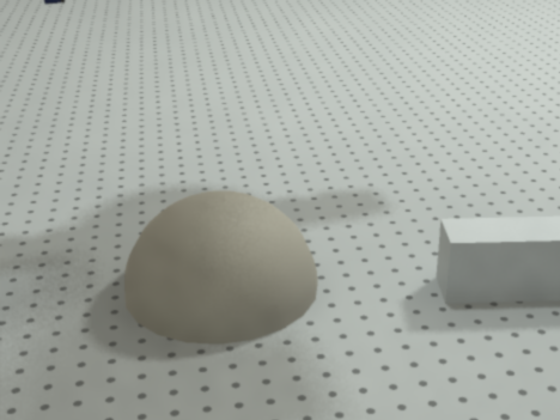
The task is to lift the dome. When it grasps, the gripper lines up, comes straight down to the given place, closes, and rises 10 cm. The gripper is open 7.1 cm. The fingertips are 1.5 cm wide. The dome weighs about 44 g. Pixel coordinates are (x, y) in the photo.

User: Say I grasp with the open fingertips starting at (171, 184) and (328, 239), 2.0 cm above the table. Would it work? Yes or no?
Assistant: No
